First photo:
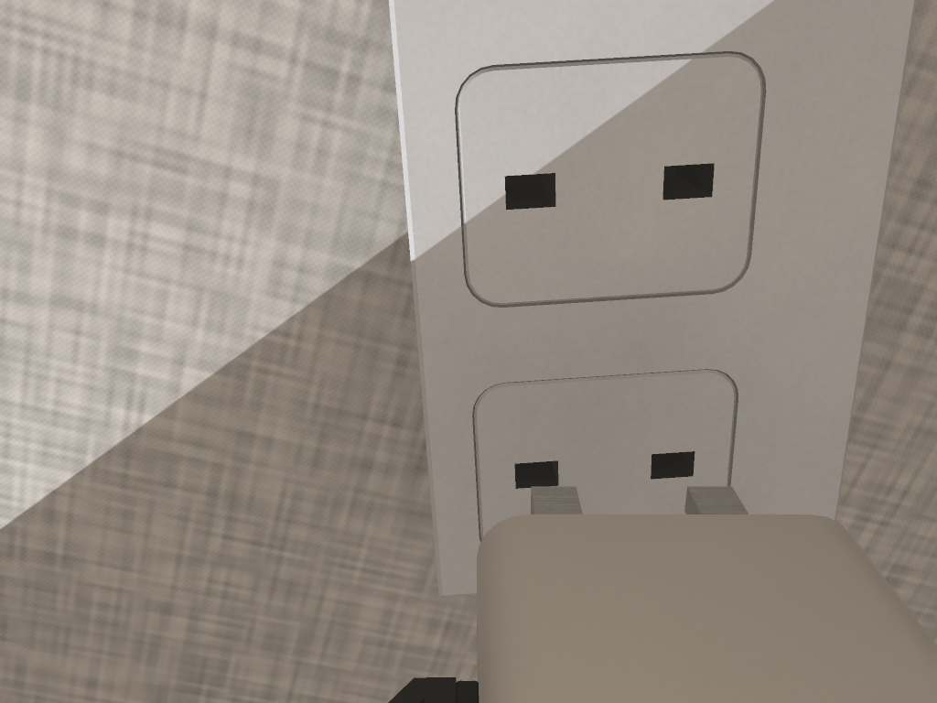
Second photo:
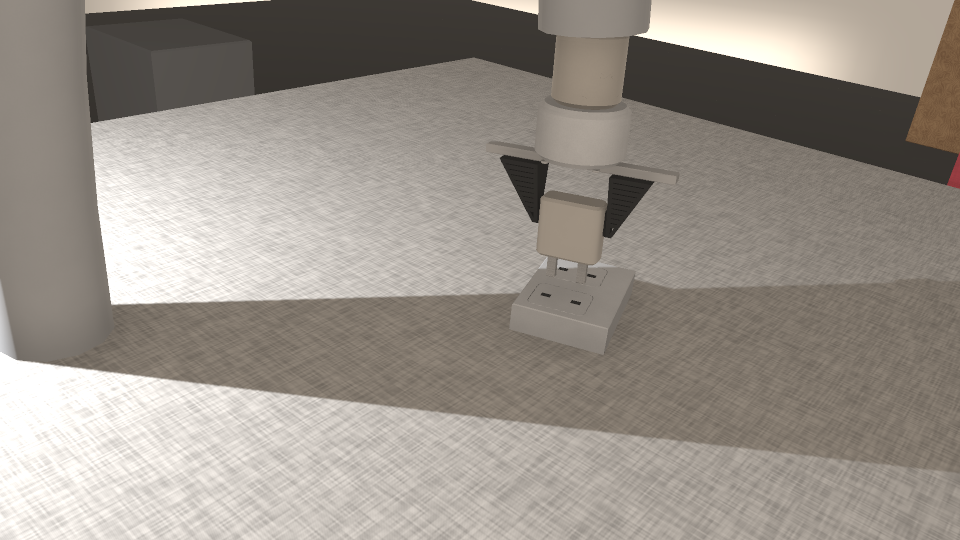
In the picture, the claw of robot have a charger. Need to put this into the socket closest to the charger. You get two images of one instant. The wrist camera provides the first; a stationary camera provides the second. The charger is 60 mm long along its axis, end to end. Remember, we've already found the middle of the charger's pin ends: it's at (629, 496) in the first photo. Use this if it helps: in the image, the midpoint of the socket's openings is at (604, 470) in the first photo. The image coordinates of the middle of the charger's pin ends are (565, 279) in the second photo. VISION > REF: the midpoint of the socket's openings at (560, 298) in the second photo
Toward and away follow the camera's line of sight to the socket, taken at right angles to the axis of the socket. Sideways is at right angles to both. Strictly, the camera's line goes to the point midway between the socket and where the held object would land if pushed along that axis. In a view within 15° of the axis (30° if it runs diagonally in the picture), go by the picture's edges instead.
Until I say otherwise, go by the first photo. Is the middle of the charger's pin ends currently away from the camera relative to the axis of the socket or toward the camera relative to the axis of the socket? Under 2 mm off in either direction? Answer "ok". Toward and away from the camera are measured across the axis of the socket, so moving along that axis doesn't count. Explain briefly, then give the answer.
The first photo: tip at (629, 496), socket at (604, 470)
The second photo: tip at (565, 279), socket at (560, 298)
Let g be the gap along the axis, d the offset away from the first photo's camera, and s the offset to the right in the first photo
s ≈ 2.0 mm
In the first photo it looks 4.7 mm out along the axis: 0.55 g + 0.83 d - 0.01 s = 4.7
In the second photo it looks 14.1 mm out along the axis: 0.88 g - 0.48 d + 0.07 s = 14.1
Solving: g = 13.9 mm, d = -3.5 mm
Answer: Toward
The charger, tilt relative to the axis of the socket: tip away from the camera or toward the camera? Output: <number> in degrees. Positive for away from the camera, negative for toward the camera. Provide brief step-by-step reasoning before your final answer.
Tip at (629, 496)
30 mm back along its center line: (684, 647)
If it were straight, that would be at (695, 652)
The difference has a component of 8.3 px toward the camera
At about 7.08 px/mm, that's 8.3 / 7.08 = 1.2 mm
Its back end leans asin(1.2 / 30) = 2° that way, so its tip points away from the camera
Answer: 2
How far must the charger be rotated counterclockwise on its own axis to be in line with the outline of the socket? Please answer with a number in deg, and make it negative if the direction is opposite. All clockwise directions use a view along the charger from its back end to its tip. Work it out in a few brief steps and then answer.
Across its tip, its midline runs from (530, 496) to (729, 496)
Matched to the socket, that would run from (530, 501) to (729, 492)
So it's rolled about 3° clockwise
Answer: 3
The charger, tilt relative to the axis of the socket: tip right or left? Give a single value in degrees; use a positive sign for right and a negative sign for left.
2
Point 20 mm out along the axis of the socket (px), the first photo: (634, 546)
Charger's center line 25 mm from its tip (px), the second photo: (569, 246)
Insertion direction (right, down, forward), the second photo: [-0.08, 0.88, 0.46]
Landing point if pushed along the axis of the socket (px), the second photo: (563, 296)
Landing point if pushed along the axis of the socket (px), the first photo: (609, 447)
